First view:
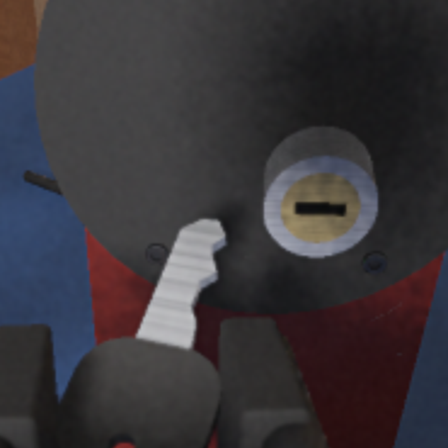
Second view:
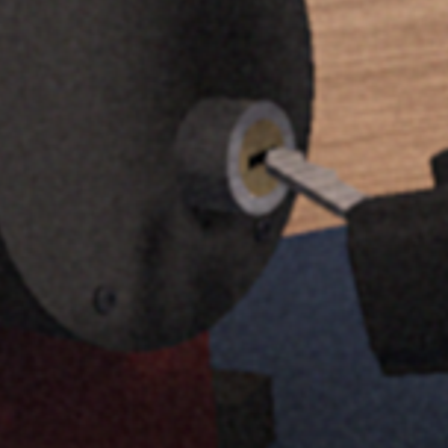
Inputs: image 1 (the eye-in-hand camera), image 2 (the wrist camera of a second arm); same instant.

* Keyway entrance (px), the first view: [320, 208]
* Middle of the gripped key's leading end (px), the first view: [211, 224]
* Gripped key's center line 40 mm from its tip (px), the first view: [135, 417]
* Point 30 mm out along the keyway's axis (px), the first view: [327, 301]
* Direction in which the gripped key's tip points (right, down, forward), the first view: [0.33, -0.82, 0.47]
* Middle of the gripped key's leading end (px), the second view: [274, 155]
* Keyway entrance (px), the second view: [262, 157]
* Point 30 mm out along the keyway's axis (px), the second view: [399, 170]
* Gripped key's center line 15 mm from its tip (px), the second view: [334, 191]
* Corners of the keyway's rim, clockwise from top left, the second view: [246, 156], [276, 145], [277, 159], [247, 170]
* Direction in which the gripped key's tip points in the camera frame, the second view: [-0.64, -0.34, 0.69]
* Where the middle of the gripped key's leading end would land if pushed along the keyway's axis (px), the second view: [194, 148]
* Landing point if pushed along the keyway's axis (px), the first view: [217, 176]

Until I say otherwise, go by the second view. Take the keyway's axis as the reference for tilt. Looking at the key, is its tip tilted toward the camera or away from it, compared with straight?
away

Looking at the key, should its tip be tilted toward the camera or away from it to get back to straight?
toward

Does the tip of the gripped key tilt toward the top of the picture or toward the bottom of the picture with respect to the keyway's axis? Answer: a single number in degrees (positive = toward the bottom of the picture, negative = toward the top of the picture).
-19.1

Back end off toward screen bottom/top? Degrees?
Toward screen bottom, 19.1°

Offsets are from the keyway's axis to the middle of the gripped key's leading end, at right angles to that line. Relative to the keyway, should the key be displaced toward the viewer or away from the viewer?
Away from the viewer

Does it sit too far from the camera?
No.

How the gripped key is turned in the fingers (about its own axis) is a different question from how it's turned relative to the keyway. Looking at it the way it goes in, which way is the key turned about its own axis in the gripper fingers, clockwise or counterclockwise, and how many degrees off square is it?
7.1° counterclockwise

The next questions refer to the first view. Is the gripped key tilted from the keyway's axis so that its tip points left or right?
Right

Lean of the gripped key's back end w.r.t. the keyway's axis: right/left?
Left
